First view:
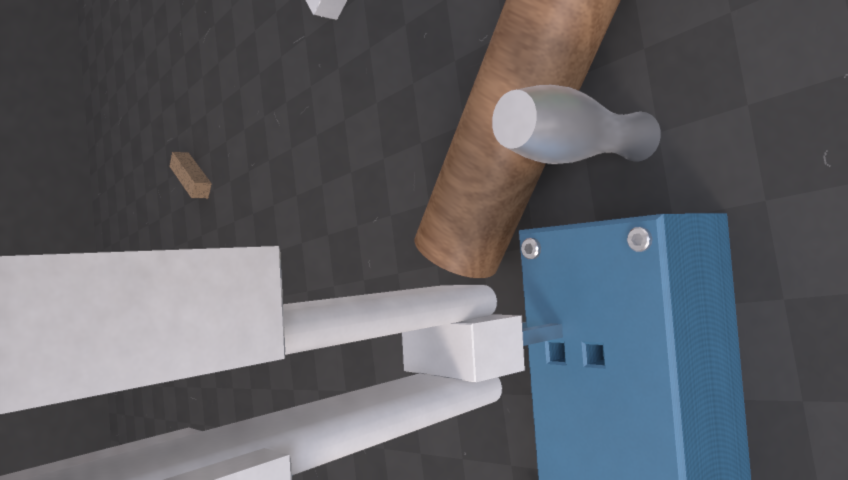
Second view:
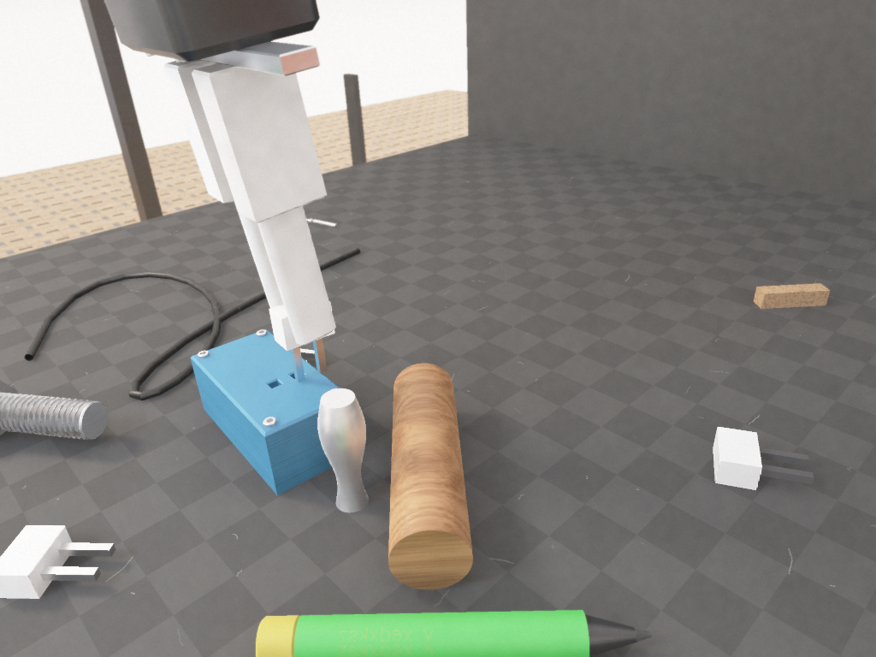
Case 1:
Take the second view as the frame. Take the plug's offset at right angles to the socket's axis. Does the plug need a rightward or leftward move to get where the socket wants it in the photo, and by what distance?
Leftward, 12.3 mm
